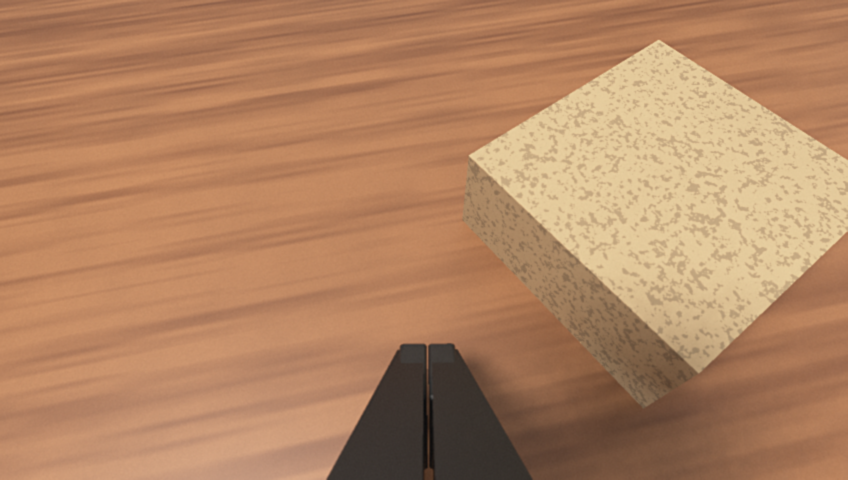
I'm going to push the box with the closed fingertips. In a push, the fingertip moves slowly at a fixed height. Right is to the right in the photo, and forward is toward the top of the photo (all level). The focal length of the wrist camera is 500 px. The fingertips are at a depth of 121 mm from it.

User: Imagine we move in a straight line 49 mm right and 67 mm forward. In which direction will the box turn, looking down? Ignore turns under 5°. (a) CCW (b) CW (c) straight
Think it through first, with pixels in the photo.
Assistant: The push goes from (427, 377) to (586, 161).
In the photo, it goes mostly up.
The center of mass is at (651, 206).
The push's line passes left of the center of mass.
Pushing up, left of the center of mass, turns it clockwise.
Answer: b
